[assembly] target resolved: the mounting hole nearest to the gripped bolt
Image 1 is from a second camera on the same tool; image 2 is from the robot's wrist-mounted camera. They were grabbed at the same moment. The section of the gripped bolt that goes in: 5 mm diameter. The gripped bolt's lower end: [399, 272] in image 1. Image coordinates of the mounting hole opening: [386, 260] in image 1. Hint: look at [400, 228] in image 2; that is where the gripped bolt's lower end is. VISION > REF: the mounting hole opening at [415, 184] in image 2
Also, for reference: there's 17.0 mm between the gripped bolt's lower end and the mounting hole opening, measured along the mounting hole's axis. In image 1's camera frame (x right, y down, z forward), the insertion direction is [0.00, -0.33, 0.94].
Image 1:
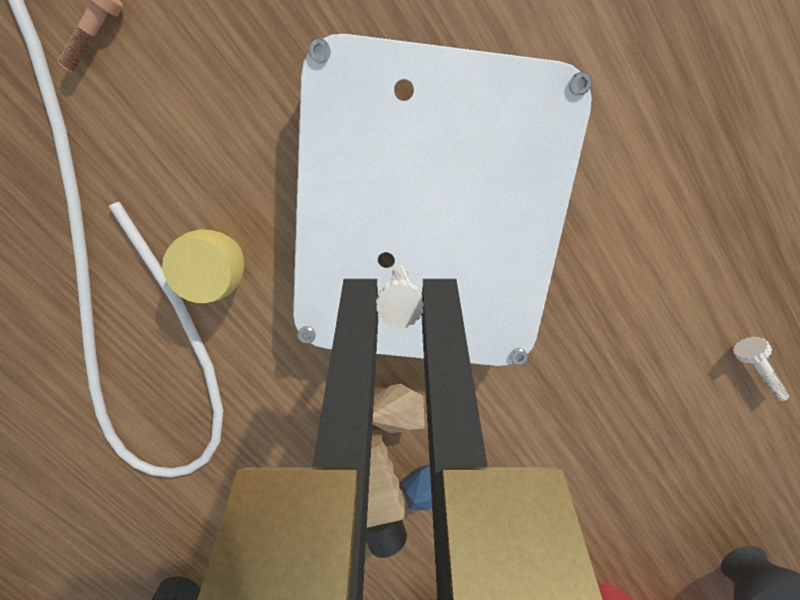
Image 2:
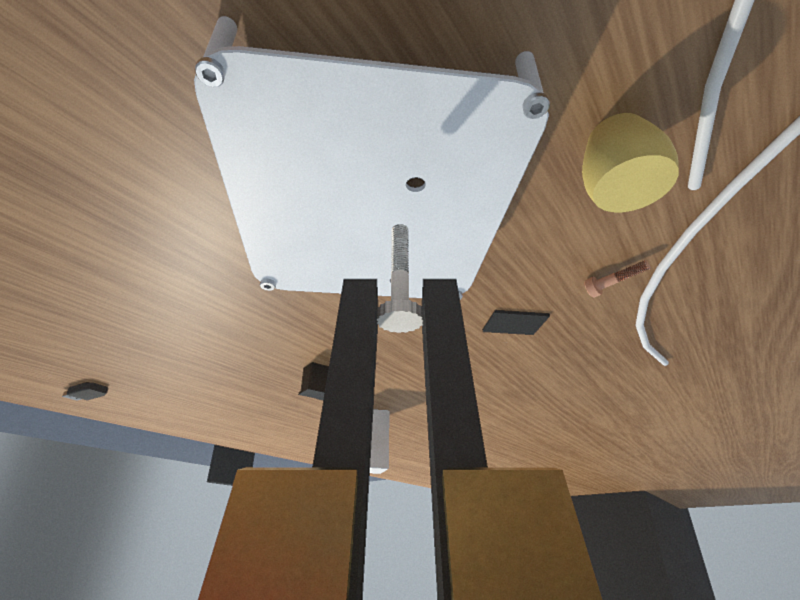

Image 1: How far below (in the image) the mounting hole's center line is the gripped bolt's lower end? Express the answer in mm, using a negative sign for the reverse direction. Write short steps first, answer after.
Tip at [399, 272], mounting hole at [386, 260]
Gap along the axis ≈ 17.0 mm
Pushed straight in, it lands at [399, 258]
Its miss has a component of 1.8 px up in the image
Scale that way ≈ 2.78 px/mm
Offset = 1.8 / 2.78 = 0.6 mm
=> -0.6
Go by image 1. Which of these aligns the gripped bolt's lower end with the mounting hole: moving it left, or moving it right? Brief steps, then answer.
Tip at [399, 272], mounting hole at [386, 260]
Gap along the axis ≈ 17.0 mm
Pushed straight in, it lands at [399, 258]
Its miss has a component of 13.9 px right
Scale that way ≈ 2.86 px/mm
Offset = 13.9 / 2.86 = 4.9 mm
=> Left
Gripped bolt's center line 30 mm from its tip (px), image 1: [399, 305]
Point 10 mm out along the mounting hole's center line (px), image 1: [385, 268]
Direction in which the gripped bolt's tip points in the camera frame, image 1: [0.00, -0.33, 0.94]
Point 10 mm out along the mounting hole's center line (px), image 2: [416, 209]
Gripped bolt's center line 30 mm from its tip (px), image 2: [400, 320]
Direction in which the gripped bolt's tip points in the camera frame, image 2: [0.00, -0.86, 0.51]
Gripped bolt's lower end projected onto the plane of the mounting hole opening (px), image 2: [400, 186]
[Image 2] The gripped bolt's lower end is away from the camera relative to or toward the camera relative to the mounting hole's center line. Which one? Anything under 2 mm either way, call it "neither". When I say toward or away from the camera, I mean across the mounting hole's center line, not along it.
neither
